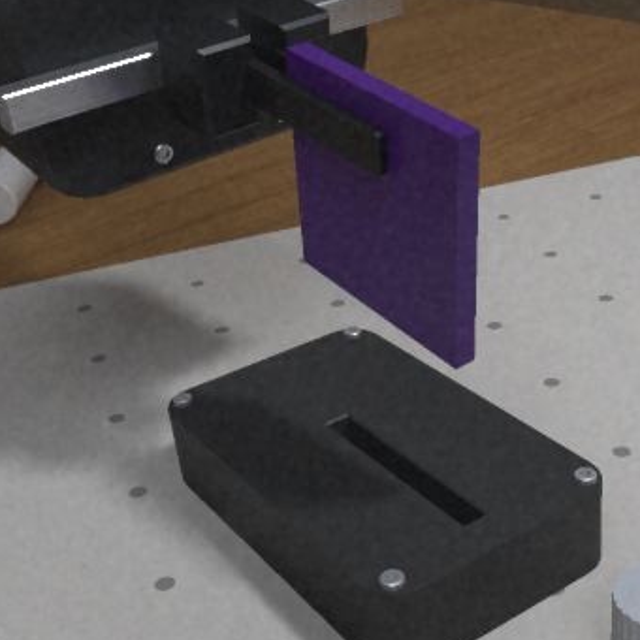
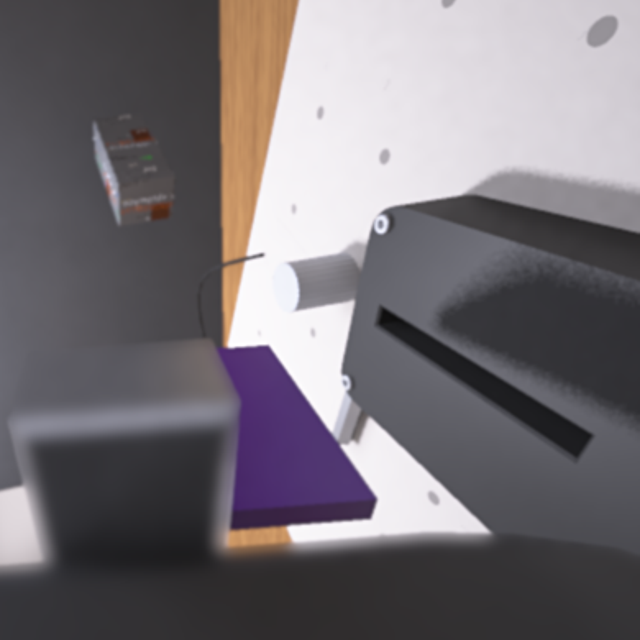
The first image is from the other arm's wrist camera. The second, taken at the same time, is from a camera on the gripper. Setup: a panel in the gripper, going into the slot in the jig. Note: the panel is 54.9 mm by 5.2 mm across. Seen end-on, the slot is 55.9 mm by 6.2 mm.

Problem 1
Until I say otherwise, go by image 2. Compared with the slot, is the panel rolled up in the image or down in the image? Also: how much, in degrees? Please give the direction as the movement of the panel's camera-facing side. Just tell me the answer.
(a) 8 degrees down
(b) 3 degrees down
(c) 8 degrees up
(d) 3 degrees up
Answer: d
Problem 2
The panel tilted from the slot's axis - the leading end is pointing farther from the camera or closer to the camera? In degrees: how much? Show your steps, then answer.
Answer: Leading end at (309, 411)
10 mm back along its center line: (265, 414)
If it were straight, that would be at (268, 420)
The difference has a component of 1.4 px farther from the camera
At about 1.76 px/mm, that's 1.4 / 1.76 = 0.8 mm
Its tail end leans asin(0.8 / 10) = 5° that way, so its leading end points closer to the camera
Answer: 5 degrees closer
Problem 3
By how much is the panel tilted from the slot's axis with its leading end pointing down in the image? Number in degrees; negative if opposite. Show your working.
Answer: Leading end at (309, 411)
10 mm back along its center line: (265, 414)
If it were straight, that would be at (268, 420)
The difference has a component of 5.8 px up in the image
At about 4.52 px/mm, that's 5.8 / 4.52 = 1.3 mm
Its tail end leans asin(1.3 / 10) = 7° that way, so its leading end points down in the image
Answer: 7
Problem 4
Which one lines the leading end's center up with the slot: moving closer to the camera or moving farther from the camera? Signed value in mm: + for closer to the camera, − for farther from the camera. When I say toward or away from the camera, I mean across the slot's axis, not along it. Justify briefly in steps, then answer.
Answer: Image 2: leading end at (309, 411), slot at (457, 367)
Image 1: leading end at (384, 308), slot at (401, 465)
Let g be the gap along the axis, d the offset away from image 2's camera, and s the offset downward in image 2
s ≈ 2.9 mm
In image 2 it looks 28.7 mm out along the axis: 0.73 g + 0.68 d - 0.01 s = 28.7
In image 1 it looks -0.5 mm across the axis (right is positive): 0.98 d + 0.22 s = -0.5
Solving: g = 40.4 mm, d = -1.2 mm
Answer: -1.2
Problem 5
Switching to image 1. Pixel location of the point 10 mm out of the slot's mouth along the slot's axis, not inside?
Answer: (397, 429)
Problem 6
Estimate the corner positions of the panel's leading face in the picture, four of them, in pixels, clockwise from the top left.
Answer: (304, 262), (322, 254), (474, 360), (455, 370)
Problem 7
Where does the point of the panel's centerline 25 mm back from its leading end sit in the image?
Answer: (380, 210)
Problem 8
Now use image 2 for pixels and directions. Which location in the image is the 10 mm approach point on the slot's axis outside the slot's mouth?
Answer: (420, 375)
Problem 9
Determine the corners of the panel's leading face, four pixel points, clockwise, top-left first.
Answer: (269, 344), (379, 499), (372, 519), (267, 360)
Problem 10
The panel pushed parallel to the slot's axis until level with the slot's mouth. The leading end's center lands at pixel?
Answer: (465, 378)
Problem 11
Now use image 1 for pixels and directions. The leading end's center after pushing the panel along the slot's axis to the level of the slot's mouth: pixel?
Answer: (398, 457)
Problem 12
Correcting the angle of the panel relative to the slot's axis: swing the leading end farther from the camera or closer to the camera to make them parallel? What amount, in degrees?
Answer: 8 degrees closer
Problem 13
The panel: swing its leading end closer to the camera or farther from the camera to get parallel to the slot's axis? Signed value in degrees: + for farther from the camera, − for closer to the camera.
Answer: -8
